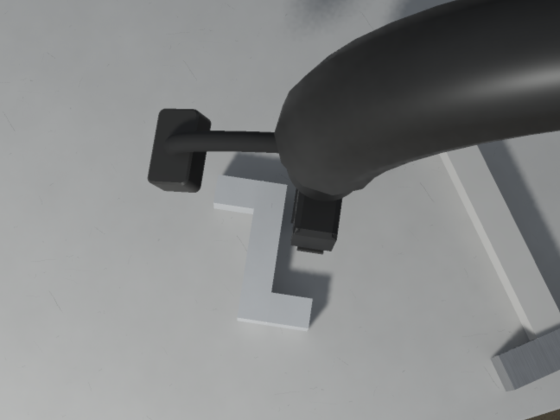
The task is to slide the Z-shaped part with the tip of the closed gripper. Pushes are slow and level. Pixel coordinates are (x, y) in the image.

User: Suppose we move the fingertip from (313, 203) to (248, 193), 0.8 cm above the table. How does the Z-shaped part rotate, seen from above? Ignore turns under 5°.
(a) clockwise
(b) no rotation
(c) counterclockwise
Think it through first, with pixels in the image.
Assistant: In the image, it goes mostly left.
The center of mass is at (262, 252).
The push's line passes above the center of mass.
Pushing left, above the center of mass, turns it counterclockwise.
Answer: c
